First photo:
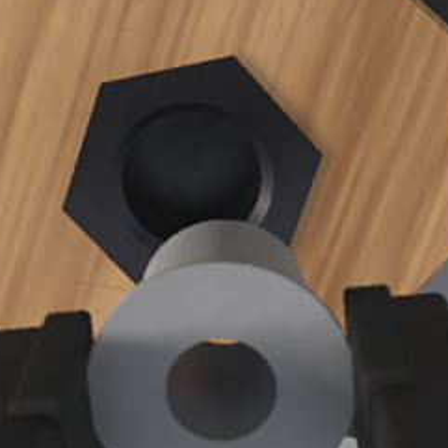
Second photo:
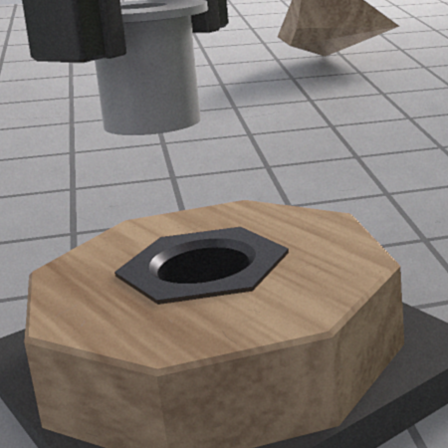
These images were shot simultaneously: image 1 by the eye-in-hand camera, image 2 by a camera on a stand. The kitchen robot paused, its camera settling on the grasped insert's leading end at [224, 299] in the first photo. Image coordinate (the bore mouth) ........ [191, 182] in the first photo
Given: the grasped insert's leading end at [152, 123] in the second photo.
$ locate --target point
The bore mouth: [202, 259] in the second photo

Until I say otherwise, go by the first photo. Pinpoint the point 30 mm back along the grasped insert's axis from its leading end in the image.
[221, 386]
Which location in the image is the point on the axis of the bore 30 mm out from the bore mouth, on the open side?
[191, 234]
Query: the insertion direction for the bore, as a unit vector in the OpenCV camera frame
[-0.04, -0.27, 0.96]
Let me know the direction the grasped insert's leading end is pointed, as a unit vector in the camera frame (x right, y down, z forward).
[0.00, -0.27, 0.96]
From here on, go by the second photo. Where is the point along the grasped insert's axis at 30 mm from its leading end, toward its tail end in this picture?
[139, 10]
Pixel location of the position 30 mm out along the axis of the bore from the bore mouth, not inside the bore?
[189, 159]
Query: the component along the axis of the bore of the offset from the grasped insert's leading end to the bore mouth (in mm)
41.2 mm
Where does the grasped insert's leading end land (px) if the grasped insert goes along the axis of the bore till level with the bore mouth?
[172, 262]
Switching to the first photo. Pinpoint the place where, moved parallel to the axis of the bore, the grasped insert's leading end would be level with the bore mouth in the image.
[219, 218]
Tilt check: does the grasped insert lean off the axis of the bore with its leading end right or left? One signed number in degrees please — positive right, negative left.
2
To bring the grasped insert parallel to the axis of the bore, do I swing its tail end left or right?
Right
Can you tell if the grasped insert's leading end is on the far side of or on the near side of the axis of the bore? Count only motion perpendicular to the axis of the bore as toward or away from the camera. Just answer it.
Far side
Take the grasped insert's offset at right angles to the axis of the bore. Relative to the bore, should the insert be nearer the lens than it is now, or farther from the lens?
Nearer
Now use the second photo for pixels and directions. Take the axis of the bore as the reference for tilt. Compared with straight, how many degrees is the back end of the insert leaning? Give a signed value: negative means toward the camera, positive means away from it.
+2°
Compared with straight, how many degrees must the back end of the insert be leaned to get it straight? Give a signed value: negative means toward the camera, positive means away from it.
-2°
